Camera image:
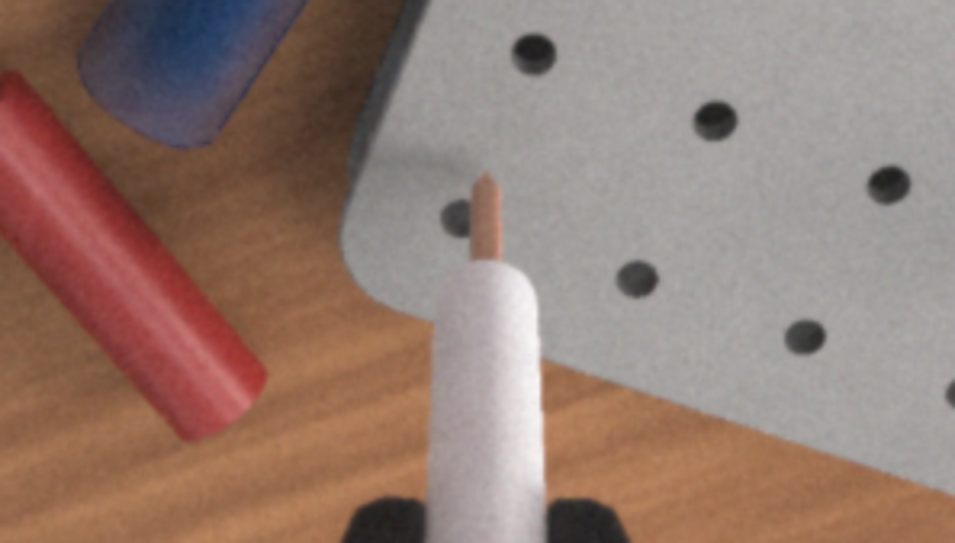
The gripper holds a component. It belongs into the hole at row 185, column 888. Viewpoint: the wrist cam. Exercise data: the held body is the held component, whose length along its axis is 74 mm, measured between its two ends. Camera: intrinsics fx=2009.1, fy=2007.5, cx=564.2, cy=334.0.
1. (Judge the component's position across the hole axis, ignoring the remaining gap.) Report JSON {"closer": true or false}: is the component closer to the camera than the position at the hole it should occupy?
{"closer": true}
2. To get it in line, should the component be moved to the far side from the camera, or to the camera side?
To the far side from the camera, 11.4 mm.
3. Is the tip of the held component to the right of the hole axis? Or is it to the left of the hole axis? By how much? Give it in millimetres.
Left, 40.6 mm
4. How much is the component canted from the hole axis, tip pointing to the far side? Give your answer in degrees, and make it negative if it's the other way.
0
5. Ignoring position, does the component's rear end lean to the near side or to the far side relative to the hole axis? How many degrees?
0°
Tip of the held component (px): (485, 172)
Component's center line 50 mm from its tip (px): (485, 451)
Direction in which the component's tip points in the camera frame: [-0.03, -0.52, 0.85]
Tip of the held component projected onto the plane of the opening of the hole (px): (485, 165)
